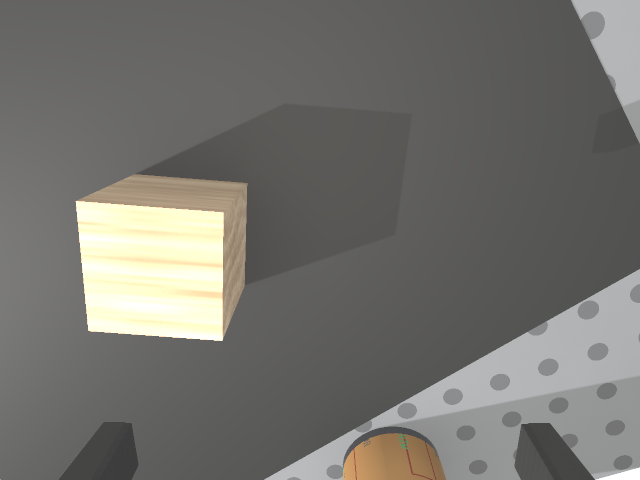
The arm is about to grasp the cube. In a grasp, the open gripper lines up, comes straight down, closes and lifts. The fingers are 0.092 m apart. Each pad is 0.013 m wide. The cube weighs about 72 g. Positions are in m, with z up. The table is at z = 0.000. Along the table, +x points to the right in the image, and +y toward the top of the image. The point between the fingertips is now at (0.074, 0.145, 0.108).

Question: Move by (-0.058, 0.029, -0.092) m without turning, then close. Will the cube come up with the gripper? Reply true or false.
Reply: true
